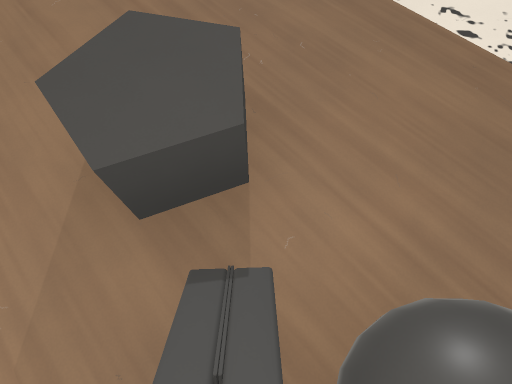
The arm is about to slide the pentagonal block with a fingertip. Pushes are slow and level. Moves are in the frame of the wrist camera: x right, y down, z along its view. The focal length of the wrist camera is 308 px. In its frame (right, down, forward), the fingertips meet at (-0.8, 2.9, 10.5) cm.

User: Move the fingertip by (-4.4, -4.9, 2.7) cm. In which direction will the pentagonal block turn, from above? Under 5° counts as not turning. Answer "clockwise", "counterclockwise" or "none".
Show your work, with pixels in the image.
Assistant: The push goes from (231, 278) to (133, 144).
In the image, it goes mostly up.
The center of mass is at (164, 112). Projected to the push's height, it's at (169, 124).
The push's line passes left of the center of mass.
Pushing up, left of the center of mass, turns it clockwise.
Answer: clockwise
